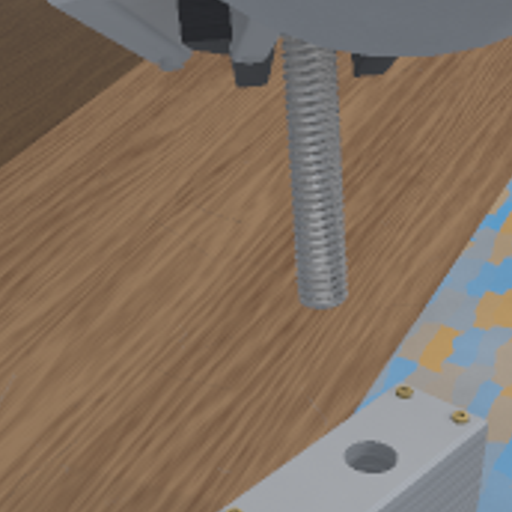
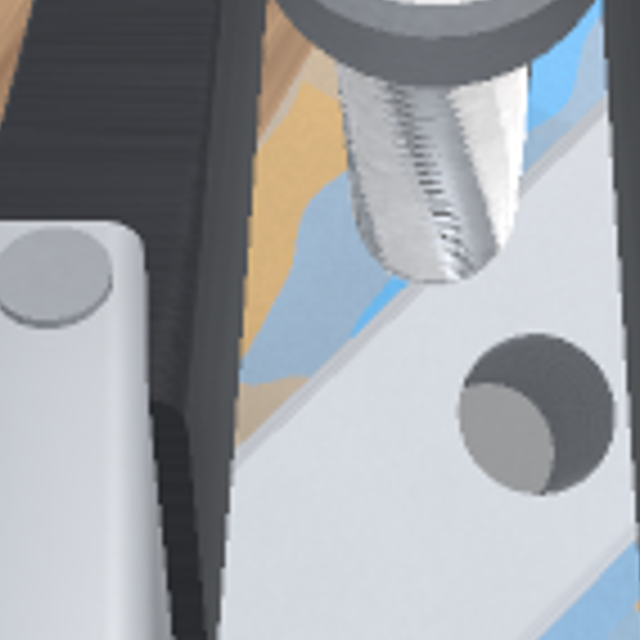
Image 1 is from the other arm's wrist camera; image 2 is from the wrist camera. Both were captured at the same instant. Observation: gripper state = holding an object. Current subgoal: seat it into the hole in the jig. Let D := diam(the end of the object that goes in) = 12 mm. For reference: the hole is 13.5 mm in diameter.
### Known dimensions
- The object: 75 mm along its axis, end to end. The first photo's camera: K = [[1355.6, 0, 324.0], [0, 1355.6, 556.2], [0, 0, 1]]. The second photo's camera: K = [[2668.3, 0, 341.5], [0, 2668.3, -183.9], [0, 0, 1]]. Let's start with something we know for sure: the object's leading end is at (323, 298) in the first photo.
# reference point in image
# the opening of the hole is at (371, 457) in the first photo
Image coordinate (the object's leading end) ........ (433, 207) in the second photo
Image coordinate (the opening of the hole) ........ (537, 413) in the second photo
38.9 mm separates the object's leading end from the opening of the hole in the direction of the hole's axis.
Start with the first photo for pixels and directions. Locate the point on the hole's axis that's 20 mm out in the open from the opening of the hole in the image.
(375, 389)
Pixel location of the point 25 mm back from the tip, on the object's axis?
(317, 197)
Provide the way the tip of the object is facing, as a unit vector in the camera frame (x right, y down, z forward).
[0.05, 0.80, 0.60]
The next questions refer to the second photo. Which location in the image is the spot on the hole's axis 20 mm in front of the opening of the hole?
(565, 392)
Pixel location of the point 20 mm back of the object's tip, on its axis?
(433, 137)
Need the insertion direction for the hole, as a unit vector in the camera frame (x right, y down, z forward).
[-0.04, 0.30, 0.95]
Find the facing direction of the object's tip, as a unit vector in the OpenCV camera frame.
[0.03, 0.37, 0.93]
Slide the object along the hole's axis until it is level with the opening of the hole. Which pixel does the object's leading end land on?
(399, 278)
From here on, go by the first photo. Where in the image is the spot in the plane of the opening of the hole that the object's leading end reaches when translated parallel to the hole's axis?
(318, 433)
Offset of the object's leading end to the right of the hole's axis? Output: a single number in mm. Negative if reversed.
-14
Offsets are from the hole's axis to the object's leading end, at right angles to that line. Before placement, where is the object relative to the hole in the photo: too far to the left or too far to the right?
It's too far to the left.
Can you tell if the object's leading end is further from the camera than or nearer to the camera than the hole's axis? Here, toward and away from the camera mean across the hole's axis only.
further
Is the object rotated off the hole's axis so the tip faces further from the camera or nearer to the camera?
nearer
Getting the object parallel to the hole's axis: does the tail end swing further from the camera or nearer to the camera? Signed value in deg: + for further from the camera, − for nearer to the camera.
-3.4
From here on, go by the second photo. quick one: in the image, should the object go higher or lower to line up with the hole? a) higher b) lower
b
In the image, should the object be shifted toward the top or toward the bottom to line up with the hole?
Toward the bottom
